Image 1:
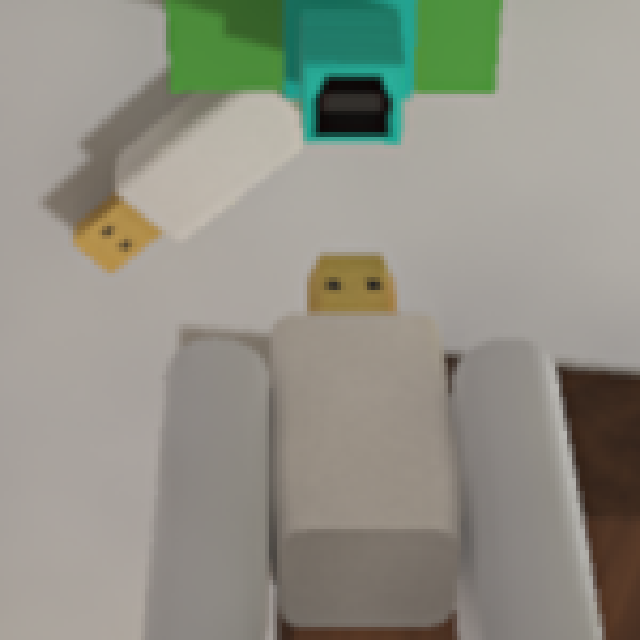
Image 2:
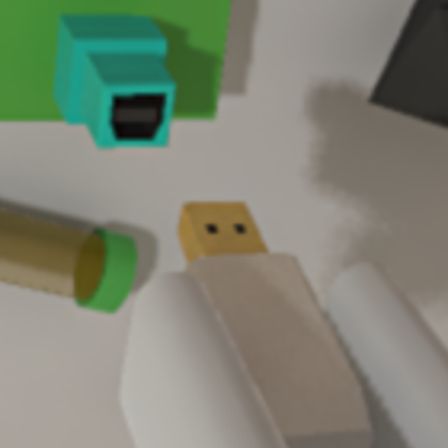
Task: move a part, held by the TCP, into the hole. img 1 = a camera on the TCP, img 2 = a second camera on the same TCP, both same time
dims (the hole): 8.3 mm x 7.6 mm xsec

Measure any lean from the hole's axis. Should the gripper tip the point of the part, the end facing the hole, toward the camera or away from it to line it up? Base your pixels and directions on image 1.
Toward the camera

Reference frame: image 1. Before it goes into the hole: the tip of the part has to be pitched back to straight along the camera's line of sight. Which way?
Toward the lens

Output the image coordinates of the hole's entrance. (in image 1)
x=352, y=105

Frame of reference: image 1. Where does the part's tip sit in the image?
x=350, y=287

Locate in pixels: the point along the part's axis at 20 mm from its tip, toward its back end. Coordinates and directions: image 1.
x=358, y=416

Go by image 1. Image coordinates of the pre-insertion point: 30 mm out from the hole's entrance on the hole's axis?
x=361, y=276

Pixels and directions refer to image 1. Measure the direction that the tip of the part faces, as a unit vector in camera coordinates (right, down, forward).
[0.00, -0.57, 0.82]

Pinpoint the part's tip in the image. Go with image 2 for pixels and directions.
x=207, y=224

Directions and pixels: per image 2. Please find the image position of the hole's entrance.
x=137, y=117

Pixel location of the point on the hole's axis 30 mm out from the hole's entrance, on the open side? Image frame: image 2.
x=195, y=218

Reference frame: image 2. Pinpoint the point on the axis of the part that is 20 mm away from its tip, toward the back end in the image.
x=254, y=333

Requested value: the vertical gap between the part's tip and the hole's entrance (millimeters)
31.7

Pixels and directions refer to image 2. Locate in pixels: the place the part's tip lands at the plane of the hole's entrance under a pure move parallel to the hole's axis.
x=144, y=117

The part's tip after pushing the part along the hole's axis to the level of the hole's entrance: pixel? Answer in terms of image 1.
x=342, y=106

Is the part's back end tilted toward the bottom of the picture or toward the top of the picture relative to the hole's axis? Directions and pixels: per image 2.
down

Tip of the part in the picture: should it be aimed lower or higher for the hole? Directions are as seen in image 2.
lower
